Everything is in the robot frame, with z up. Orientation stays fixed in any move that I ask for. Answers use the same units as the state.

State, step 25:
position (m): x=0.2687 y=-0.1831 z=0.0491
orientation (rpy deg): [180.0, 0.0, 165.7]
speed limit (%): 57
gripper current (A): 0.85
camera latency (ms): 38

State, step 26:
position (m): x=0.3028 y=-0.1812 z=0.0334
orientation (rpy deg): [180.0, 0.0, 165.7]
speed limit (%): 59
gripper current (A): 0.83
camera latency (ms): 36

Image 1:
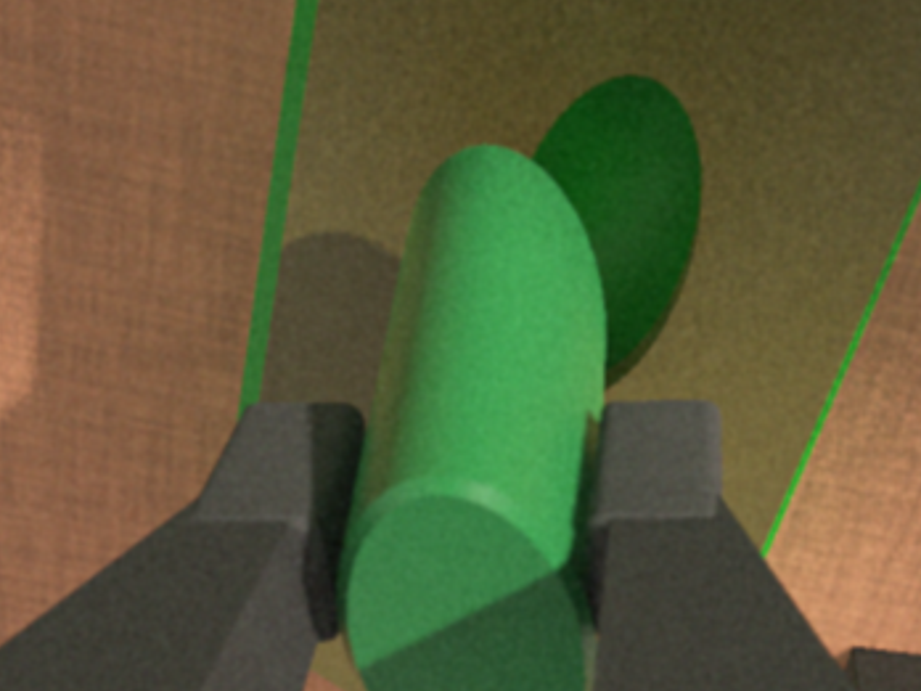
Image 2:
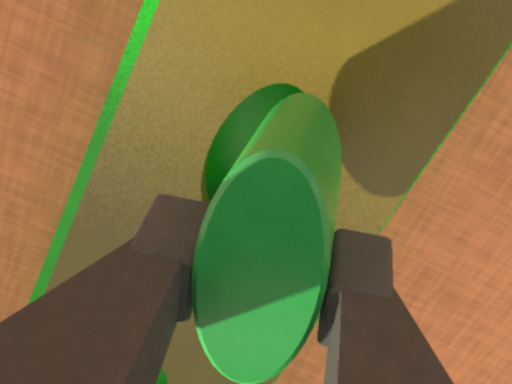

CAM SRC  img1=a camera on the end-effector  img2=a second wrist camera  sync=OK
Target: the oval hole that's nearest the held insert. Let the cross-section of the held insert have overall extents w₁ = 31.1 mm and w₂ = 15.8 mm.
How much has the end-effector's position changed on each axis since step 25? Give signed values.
x=0.0341 y=0.0019 z=-0.0157
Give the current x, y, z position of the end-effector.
x=0.3028 y=-0.1812 z=0.0334
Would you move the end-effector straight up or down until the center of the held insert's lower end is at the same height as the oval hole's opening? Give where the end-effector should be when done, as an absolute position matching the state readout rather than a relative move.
x=0.3028 y=-0.1812 z=0.0251
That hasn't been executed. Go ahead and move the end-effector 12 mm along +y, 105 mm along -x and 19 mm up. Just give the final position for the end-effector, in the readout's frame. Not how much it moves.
x=0.1978 y=-0.1692 z=0.0524
